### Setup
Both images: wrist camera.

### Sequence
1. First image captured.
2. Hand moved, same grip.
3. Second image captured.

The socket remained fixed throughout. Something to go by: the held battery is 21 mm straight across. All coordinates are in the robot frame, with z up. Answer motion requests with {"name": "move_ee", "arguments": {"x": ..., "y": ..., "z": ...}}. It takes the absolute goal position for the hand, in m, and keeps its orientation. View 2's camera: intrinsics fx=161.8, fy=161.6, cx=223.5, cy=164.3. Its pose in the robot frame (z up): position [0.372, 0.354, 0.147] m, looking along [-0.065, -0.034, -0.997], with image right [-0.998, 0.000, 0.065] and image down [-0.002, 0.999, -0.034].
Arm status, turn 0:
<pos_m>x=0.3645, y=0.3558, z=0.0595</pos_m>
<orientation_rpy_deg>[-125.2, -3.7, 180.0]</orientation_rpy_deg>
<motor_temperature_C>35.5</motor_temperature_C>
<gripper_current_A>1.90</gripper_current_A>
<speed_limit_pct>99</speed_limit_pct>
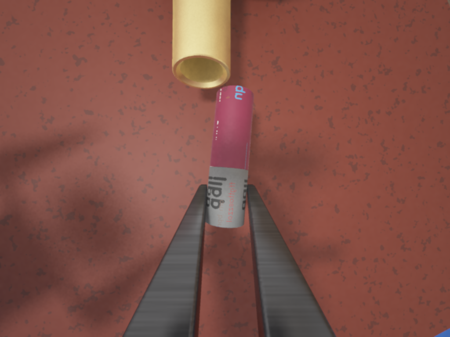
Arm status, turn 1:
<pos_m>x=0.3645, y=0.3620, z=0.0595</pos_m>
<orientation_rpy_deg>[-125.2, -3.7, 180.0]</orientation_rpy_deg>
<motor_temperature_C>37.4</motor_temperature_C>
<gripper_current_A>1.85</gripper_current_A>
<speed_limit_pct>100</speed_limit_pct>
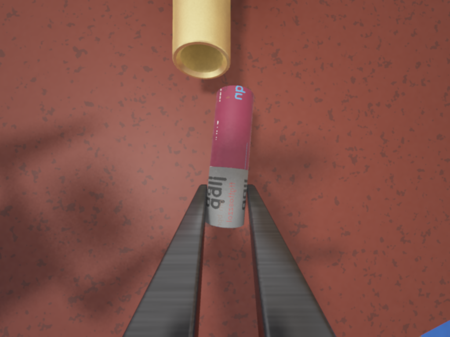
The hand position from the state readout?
x=0.3645, y=0.3620, z=0.0595
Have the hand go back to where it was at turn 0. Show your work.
Now at x=0.3645, y=0.3620, z=0.0595
Move by x=0.0000, y=-0.0062, z=0.0000
x: 0.3645 + 0.0000 = 0.3645
y: 0.3620 - 0.0062 = 0.3558
z: 0.0595 + 0.0000 = 0.0595
=> {"name": "move_ee", "arguments": {"x": 0.3645, "y": 0.3558, "z": 0.0595}}
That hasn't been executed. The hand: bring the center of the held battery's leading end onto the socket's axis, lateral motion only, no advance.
{"name": "move_ee", "arguments": {"x": 0.3829, "y": 0.3620, "z": 0.0633}}
